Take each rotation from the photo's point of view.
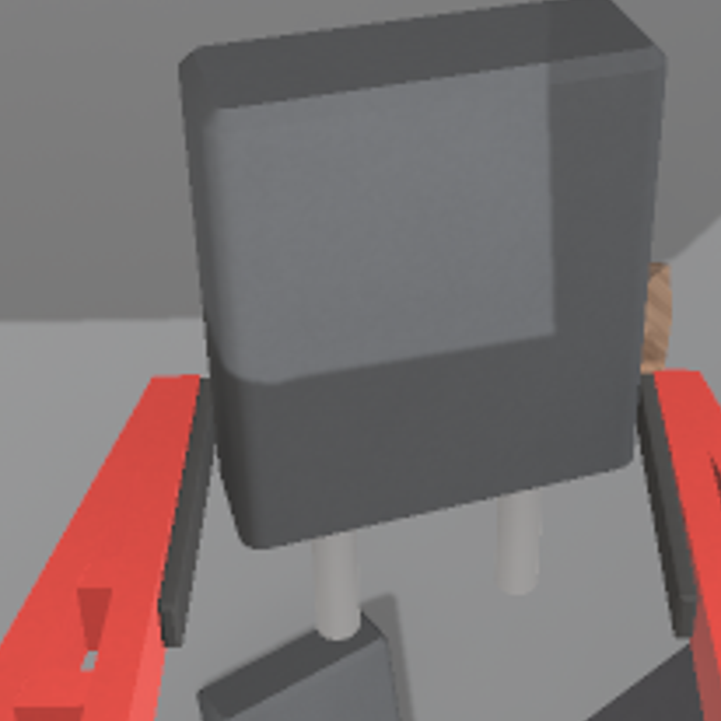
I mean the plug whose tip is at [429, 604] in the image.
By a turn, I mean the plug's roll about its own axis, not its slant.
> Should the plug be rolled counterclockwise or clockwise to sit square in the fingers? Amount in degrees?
clockwise, 17.0 degrees
